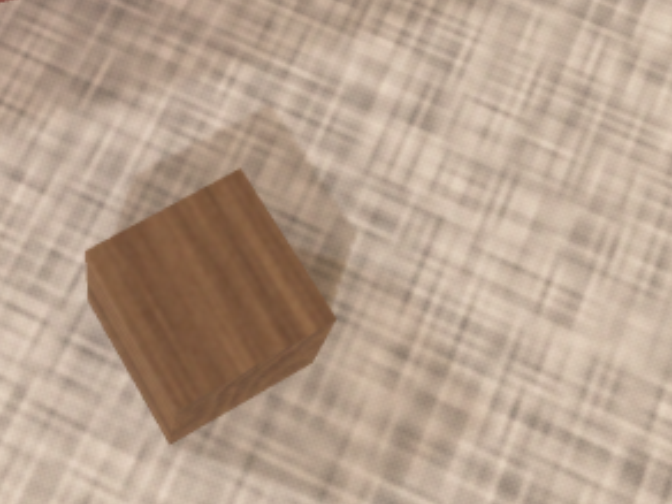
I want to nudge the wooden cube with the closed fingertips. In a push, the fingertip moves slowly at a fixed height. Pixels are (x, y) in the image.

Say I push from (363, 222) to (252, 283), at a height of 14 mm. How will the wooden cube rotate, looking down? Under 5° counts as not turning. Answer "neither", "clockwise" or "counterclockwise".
neither
